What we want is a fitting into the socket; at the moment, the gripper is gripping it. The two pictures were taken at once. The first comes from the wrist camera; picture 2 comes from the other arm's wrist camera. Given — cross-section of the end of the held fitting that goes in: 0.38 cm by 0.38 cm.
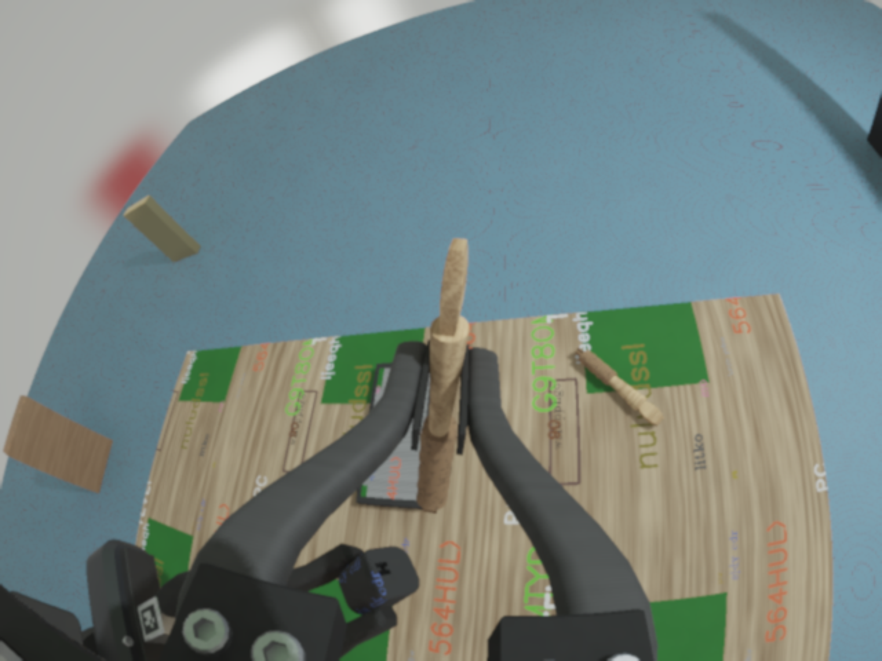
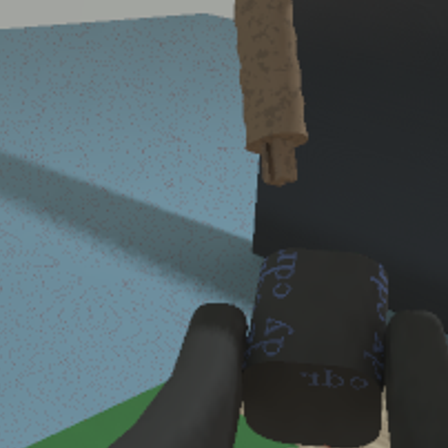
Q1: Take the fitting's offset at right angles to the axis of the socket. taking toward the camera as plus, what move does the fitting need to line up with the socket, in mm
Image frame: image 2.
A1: +7.6 mm
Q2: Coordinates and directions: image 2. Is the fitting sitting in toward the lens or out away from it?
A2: out
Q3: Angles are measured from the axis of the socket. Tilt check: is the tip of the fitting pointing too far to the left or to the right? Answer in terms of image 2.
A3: right
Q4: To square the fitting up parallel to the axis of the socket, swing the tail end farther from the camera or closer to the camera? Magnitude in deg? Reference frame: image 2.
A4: 26° farther
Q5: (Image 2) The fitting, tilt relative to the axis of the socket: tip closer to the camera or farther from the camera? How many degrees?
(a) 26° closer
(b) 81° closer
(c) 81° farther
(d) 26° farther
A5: d
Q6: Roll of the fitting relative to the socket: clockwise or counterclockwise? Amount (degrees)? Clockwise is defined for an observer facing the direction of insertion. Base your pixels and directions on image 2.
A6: Hard to tell from this view: somewhere between 59° clockwise and 29° clockwise. I'd look again from closer, or from another side.
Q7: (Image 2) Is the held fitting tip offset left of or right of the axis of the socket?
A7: left
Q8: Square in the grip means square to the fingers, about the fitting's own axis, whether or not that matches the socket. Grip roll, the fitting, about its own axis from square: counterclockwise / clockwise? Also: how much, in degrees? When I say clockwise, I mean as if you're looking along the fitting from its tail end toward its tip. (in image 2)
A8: Unclear from this view: somewhere between 26° clockwise and 4° counterclockwise. I'd look again from closer, or from another side.
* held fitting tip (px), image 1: [430, 507]
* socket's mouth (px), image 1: [383, 568]
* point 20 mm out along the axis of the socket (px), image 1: [419, 540]
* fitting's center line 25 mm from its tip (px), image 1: [437, 448]
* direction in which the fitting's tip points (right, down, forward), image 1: [-0.08, 0.86, 0.51]
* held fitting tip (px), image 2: [280, 181]
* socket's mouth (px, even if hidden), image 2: [315, 277]
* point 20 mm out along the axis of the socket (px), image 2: [329, 168]
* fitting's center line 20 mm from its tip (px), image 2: [268, 63]
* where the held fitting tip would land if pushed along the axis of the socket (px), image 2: [258, 303]
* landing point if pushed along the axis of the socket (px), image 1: [390, 543]
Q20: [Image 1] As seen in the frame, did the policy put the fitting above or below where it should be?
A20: Above
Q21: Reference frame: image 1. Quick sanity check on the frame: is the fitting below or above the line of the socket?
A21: Above
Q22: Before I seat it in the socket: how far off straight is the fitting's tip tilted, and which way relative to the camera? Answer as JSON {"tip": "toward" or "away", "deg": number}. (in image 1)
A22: {"tip": "away", "deg": 21}
